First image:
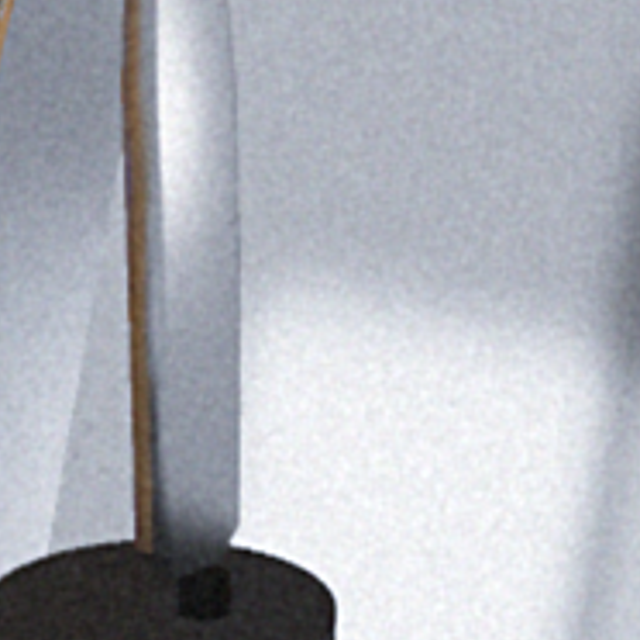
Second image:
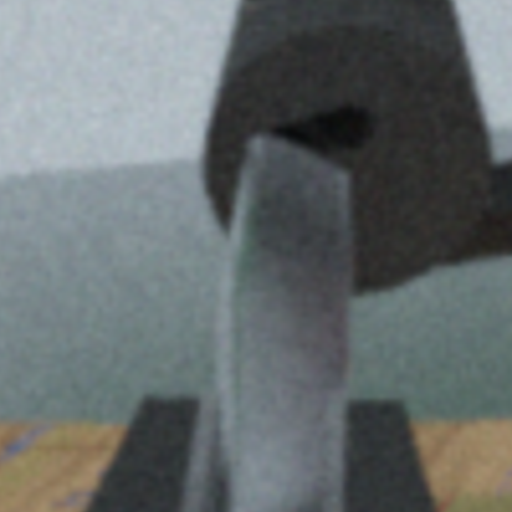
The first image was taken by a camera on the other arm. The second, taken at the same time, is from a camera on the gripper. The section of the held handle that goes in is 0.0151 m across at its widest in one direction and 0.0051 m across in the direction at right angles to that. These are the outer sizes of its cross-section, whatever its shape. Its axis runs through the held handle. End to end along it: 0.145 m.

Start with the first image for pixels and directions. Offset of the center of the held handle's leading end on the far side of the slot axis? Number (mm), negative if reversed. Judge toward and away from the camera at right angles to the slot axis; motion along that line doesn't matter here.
+3.3

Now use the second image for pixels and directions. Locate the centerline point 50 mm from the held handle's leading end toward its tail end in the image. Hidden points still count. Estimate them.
(285, 325)

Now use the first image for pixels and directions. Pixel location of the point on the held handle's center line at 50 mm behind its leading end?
(181, 120)

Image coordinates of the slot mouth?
(203, 590)

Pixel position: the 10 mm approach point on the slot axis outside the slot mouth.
(203, 506)

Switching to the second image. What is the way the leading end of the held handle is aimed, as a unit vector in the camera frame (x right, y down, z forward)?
[0.08, -0.29, 0.95]

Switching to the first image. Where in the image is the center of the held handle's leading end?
(189, 567)

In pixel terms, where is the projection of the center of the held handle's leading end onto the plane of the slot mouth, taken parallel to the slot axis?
(189, 579)

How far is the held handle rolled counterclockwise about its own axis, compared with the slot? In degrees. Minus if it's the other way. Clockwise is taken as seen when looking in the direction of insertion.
-45

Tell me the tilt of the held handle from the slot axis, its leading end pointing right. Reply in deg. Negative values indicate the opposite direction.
0

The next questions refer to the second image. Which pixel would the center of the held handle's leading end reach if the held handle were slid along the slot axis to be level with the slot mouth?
(298, 154)

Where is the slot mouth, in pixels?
(317, 137)

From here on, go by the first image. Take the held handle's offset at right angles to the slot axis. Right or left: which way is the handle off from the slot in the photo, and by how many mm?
Left, 1.7 mm

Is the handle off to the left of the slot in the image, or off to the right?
It's off to the left.

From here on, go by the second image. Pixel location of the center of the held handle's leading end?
(298, 158)
